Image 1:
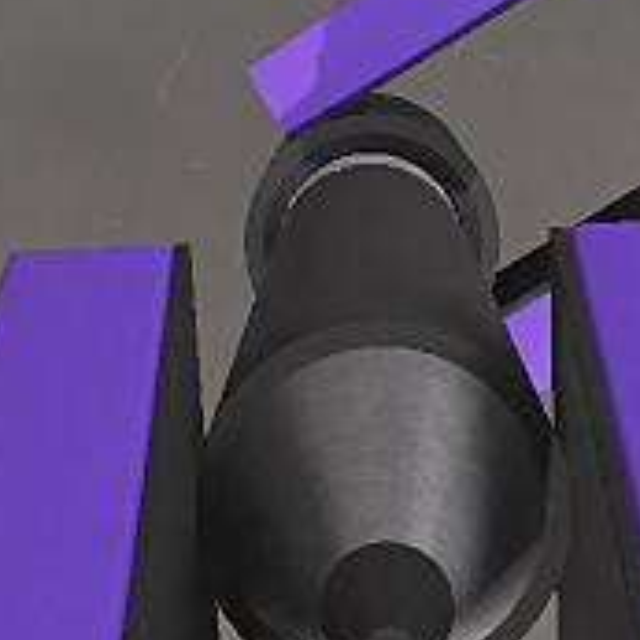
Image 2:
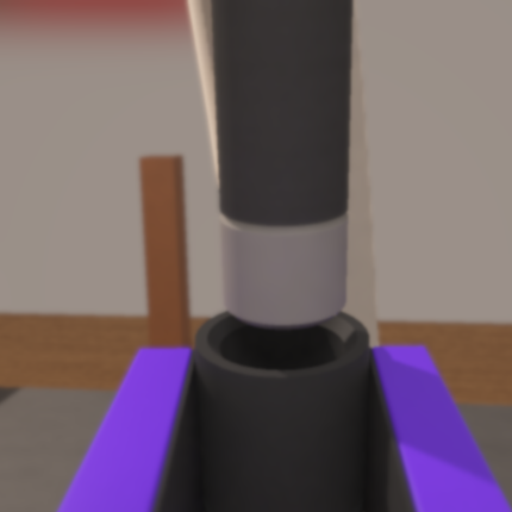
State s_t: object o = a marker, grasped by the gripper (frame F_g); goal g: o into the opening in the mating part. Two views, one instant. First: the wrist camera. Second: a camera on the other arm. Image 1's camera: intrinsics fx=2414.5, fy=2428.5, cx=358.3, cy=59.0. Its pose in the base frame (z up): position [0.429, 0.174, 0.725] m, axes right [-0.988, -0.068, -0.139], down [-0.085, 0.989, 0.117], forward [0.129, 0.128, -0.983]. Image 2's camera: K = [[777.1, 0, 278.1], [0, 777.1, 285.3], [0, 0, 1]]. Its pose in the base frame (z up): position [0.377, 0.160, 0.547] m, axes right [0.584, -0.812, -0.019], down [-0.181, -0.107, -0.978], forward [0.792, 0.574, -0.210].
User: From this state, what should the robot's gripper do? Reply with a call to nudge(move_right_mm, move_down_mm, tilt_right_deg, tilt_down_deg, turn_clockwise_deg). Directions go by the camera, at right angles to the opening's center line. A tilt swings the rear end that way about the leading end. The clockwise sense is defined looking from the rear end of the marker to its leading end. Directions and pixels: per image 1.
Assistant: nudge(0.2, 0.3, 0, 0, 0)
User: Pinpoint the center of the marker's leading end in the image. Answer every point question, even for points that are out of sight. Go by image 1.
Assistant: [370, 243]
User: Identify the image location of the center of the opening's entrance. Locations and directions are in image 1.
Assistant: [372, 242]
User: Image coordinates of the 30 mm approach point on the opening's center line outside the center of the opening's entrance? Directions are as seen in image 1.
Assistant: [374, 282]
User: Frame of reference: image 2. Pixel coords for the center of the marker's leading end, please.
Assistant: [284, 306]
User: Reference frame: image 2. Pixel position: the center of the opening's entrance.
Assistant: [282, 335]
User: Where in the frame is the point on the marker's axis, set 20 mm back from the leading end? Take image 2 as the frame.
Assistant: [283, 148]
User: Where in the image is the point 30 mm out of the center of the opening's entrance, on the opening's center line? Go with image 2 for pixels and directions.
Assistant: [279, 94]
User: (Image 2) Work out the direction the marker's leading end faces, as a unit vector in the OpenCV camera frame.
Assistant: [0.01, 0.93, 0.37]
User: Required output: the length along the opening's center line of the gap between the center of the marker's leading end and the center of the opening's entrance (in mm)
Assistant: 4
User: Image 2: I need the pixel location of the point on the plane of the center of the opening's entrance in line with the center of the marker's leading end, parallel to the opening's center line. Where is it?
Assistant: [284, 335]
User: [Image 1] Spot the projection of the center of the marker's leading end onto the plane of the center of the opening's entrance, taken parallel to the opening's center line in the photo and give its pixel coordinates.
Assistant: [369, 238]
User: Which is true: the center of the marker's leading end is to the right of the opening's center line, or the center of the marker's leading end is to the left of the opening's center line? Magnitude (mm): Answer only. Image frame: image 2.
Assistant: 0 mm
